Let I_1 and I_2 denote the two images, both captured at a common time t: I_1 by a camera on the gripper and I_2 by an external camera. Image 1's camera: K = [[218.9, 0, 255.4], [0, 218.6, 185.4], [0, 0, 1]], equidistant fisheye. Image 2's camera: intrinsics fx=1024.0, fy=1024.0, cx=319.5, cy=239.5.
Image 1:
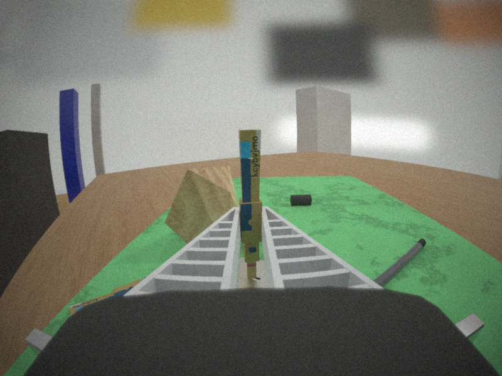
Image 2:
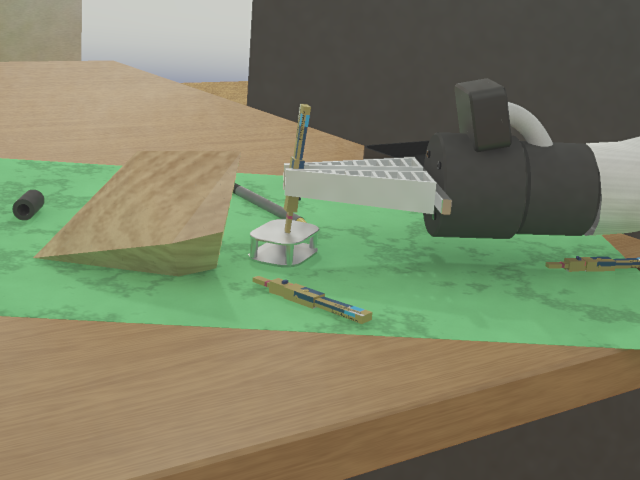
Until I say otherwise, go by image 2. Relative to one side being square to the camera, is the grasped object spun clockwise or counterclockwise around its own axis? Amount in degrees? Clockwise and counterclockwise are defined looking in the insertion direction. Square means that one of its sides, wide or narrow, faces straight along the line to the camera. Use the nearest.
Hard to tell from this view: probably between 2 degrees counterclockwise and 62 degrees counterclockwise. I'd look again from closer, or from another side.

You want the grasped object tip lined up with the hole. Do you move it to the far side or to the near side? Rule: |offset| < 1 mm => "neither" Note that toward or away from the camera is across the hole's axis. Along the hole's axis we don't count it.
far side

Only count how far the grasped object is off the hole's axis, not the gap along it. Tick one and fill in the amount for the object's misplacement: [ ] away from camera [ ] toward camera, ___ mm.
Toward camera, 2 mm

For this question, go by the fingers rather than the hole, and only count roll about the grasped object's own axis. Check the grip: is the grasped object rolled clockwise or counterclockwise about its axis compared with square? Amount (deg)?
Unclear from this view: probably between 4 degrees counterclockwise and 34 degrees counterclockwise. I'd look again from closer, or from another side.

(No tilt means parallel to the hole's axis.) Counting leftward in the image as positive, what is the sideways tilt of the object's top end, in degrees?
-4°

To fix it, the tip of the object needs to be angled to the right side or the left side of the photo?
It needs to be angled to the right side.

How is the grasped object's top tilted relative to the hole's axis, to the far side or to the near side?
far side

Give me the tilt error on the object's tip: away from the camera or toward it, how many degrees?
Toward the camera, 2°

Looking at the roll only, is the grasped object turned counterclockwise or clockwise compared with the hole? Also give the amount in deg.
Hard to tell from this view: somewhere between 12 degrees counterclockwise and 42 degrees counterclockwise. A closer look or another angle would help.

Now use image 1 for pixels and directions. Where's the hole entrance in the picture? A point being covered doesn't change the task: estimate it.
(255, 278)

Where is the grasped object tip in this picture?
(251, 277)

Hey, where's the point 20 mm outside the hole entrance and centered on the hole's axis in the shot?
(254, 249)

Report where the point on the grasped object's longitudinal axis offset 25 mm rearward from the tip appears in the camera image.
(251, 242)

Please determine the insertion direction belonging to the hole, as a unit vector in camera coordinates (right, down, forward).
[0.03, 0.97, 0.23]

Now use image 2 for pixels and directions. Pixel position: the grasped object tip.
(287, 232)

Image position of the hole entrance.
(288, 231)

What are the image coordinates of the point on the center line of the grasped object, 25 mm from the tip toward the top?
(292, 194)

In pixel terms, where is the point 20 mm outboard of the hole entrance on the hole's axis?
(290, 202)

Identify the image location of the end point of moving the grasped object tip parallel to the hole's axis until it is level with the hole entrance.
(287, 232)

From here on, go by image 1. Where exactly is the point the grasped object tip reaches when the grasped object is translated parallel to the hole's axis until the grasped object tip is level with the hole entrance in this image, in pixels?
(251, 278)

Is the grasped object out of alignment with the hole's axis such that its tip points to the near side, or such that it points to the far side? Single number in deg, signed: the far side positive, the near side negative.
4

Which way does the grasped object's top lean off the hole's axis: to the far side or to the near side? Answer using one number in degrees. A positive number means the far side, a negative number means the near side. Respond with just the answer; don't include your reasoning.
-4

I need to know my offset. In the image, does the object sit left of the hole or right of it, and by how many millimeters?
Left of it, 2 mm
